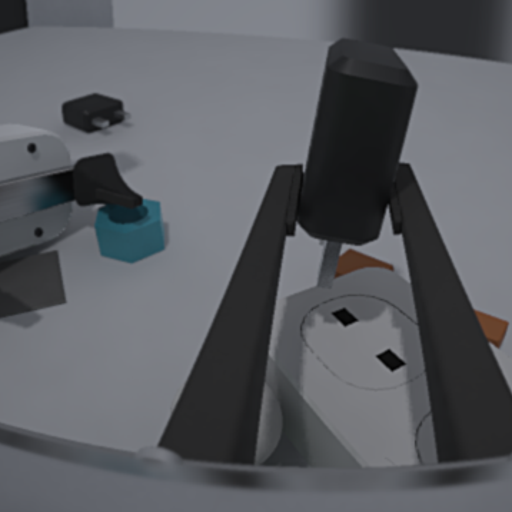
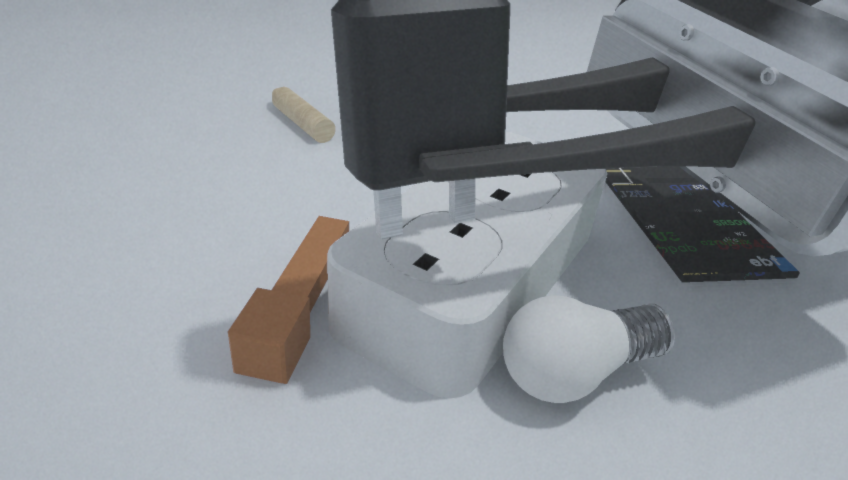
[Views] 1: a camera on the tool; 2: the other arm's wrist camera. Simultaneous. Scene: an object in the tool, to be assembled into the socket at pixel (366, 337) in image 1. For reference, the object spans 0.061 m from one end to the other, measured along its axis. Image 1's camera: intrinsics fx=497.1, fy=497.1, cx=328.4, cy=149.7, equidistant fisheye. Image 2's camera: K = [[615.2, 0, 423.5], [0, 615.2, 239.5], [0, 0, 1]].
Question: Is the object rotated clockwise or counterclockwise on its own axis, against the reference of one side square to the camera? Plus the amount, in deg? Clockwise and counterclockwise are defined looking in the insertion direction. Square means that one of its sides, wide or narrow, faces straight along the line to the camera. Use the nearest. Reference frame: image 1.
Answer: counterclockwise, 6°
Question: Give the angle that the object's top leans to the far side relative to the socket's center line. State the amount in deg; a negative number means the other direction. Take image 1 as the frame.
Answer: 3
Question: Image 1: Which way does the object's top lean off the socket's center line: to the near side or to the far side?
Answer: far side
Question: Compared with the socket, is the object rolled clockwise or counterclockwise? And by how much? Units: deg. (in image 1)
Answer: clockwise, 35°
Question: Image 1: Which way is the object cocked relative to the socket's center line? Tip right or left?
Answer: left
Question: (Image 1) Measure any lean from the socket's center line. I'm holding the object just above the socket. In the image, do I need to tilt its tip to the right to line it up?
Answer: Yes
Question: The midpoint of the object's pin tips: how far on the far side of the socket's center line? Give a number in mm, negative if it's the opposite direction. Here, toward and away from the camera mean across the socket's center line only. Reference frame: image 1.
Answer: 13
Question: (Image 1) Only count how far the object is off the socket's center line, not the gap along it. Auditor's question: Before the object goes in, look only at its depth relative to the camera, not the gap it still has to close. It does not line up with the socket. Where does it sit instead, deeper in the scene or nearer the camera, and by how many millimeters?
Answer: Deeper in the scene, 13 mm
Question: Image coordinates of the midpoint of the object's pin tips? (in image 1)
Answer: [324, 260]
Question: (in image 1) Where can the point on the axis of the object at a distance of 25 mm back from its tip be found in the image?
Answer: [342, 183]
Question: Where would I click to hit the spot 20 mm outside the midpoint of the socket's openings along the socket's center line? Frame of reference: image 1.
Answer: [371, 283]
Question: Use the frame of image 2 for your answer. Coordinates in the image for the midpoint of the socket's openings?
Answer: [444, 245]
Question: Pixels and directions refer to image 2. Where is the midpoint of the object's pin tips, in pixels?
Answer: [426, 227]
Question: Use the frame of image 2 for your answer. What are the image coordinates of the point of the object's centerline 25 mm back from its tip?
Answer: [424, 141]
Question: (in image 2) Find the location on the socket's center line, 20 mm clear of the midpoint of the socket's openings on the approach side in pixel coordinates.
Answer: [451, 191]
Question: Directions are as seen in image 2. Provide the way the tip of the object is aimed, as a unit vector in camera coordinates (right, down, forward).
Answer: [0.02, 0.89, 0.46]
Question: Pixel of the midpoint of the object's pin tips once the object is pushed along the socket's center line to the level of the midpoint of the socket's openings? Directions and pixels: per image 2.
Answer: [421, 277]
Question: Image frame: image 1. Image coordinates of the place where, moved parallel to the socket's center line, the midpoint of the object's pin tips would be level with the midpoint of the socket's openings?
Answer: [323, 307]
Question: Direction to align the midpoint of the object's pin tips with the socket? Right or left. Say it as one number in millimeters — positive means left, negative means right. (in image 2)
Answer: -6
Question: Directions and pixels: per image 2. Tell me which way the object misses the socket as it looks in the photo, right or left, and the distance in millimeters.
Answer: Left, 6 millimeters
